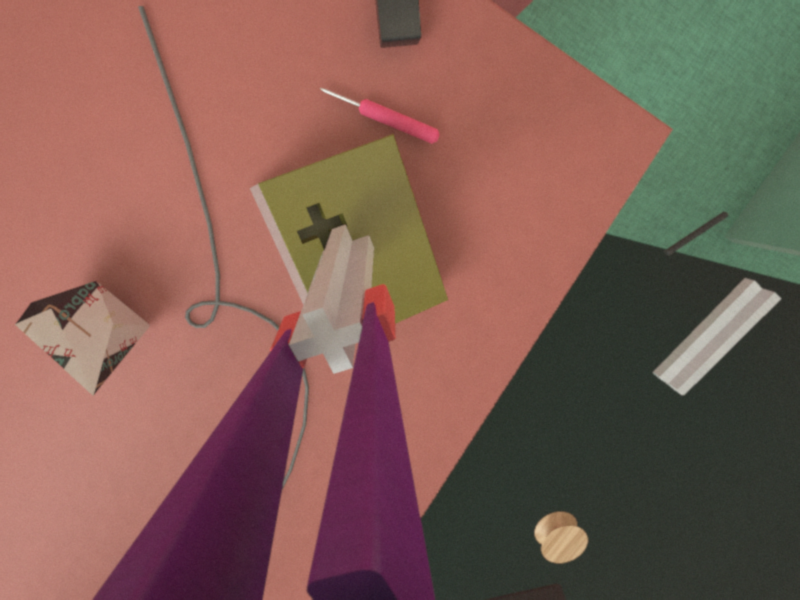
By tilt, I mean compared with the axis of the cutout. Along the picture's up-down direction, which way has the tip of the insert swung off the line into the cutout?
Upward
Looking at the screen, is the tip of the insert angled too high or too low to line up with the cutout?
Too high
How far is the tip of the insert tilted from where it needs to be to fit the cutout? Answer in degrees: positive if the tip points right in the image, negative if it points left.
+13.6°
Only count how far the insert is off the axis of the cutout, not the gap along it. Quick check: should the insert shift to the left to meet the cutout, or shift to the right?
It should shift to the left.
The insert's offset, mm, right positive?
12.3 mm
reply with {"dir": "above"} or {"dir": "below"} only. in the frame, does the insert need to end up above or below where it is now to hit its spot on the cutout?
{"dir": "above"}
